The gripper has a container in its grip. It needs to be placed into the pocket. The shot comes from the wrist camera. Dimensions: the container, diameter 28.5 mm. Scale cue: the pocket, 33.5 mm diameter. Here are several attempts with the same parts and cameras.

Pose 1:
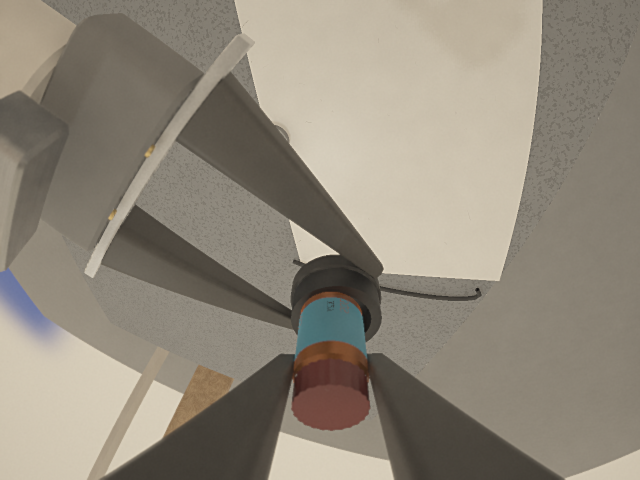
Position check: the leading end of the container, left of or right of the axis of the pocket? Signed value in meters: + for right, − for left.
-0.0024
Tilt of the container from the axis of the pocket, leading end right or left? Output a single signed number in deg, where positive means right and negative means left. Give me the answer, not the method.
0.3
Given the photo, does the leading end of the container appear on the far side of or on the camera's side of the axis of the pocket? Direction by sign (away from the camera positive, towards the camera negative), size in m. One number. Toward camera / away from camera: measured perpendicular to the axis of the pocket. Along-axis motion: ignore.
-0.0059
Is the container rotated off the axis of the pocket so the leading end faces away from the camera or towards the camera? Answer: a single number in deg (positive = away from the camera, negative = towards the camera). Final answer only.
6.3
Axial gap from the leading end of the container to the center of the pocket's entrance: 0.0015 m

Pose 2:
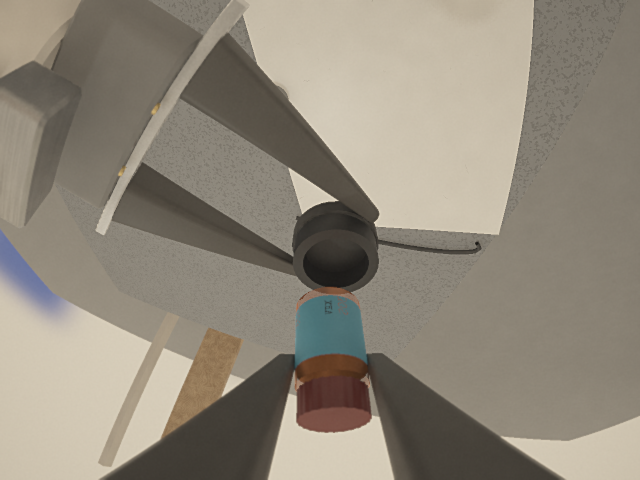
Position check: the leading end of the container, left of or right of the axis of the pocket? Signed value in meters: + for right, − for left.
-0.0041
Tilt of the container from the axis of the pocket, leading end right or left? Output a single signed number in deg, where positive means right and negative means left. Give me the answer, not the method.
-2.5
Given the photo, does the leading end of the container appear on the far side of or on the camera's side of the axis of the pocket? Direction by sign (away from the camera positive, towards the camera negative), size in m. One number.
0.0010
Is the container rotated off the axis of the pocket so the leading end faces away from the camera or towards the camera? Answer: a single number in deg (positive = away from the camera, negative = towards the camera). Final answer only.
-2.3
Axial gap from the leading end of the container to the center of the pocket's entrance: 0.0265 m

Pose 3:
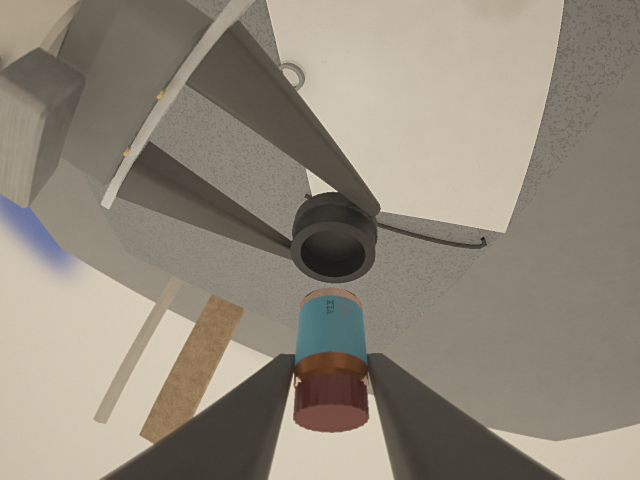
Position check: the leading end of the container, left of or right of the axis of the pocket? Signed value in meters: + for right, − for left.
0.0015
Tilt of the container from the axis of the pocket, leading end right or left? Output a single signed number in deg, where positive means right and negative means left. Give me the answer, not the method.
-4.4
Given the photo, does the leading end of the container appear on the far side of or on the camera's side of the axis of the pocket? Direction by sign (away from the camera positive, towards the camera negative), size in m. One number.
0.0021
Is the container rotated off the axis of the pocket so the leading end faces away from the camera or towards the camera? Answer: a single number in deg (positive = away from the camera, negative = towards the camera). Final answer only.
4.6
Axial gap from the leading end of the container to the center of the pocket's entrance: 0.0311 m

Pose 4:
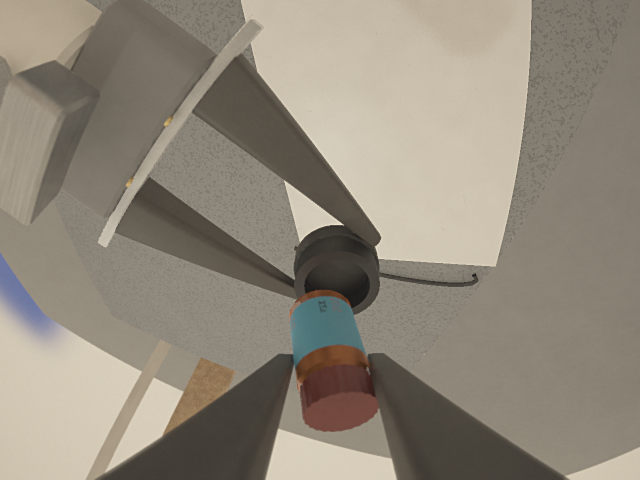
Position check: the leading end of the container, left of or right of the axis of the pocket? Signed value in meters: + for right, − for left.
-0.0084
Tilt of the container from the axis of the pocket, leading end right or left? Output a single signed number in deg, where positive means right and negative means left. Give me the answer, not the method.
-9.1
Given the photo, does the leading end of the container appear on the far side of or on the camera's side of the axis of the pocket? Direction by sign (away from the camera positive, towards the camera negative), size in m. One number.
-0.0015
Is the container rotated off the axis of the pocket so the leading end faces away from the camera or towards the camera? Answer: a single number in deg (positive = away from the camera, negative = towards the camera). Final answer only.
1.0
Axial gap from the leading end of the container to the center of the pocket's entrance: 0.0196 m

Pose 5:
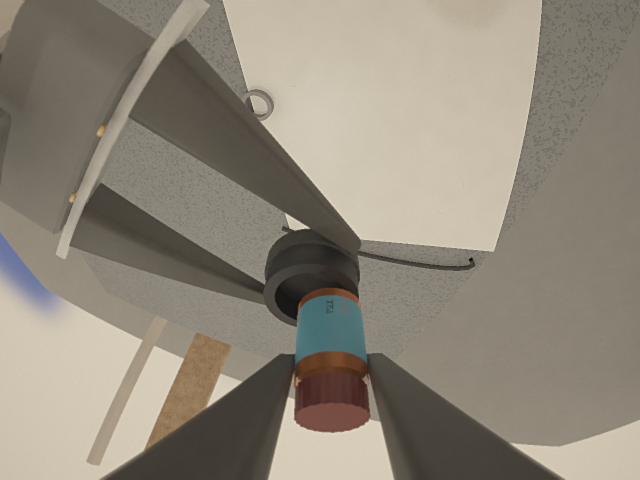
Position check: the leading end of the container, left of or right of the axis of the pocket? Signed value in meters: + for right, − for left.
0.0086
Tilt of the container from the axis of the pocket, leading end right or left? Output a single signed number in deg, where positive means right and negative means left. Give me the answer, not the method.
-0.7
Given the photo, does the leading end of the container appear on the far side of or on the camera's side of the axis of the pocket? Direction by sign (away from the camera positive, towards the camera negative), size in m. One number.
0.0019
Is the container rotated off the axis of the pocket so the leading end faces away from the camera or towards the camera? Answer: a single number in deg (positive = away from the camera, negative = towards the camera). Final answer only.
1.0
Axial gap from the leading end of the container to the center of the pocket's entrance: 0.0025 m

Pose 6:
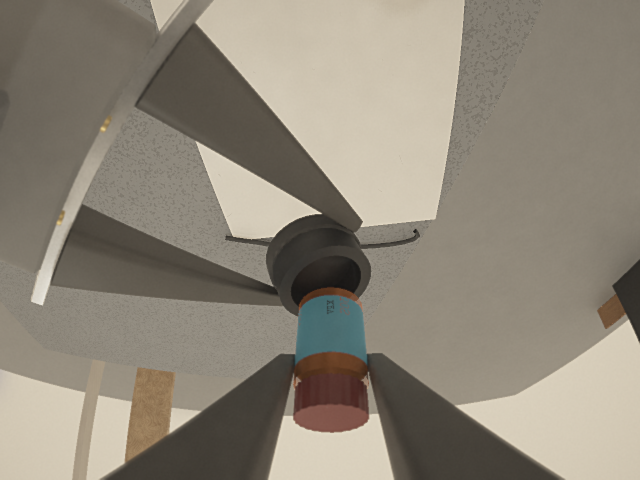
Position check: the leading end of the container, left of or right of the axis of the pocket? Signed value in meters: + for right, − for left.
-0.0026
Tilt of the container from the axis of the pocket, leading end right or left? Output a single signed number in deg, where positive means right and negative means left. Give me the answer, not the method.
18.1
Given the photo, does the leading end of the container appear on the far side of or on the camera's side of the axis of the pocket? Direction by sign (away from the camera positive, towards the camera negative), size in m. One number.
0.0074
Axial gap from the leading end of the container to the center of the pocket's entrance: 0.0061 m

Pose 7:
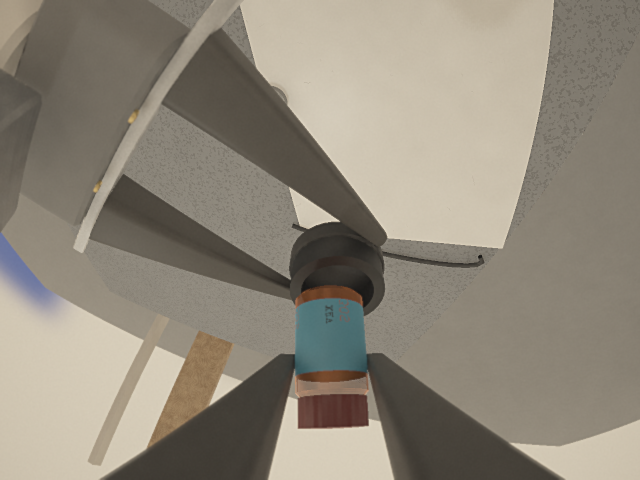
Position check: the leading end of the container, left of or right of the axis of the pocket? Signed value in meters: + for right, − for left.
-0.0040
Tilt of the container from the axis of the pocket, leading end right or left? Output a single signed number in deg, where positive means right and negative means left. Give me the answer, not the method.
-1.6
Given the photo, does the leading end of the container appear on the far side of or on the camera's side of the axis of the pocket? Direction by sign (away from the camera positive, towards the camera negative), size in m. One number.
-0.0053
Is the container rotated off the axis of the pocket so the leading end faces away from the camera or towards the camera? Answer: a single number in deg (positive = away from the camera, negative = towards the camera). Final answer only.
-20.4
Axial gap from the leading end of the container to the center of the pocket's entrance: 0.0078 m

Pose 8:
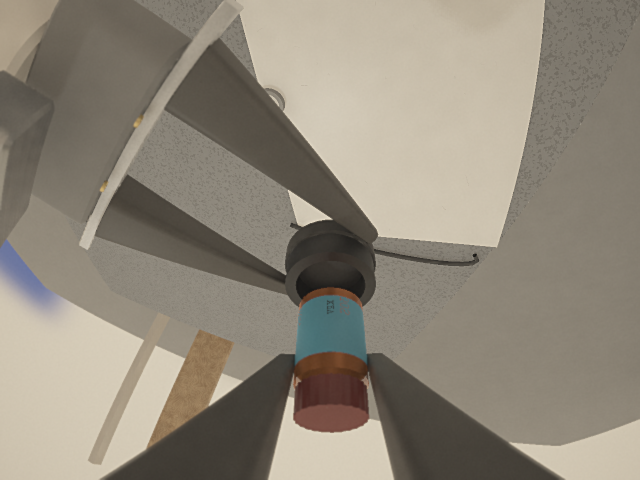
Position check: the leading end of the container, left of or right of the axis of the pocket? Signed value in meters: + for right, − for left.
0.0000
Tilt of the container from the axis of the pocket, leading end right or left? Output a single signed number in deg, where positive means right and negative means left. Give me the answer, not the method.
0.0
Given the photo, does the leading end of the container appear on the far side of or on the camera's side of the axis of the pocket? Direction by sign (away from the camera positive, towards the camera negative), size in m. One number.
0.0000
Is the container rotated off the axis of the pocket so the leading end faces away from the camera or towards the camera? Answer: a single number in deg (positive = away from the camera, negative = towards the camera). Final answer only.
0.0
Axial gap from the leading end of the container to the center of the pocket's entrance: 0.0124 m
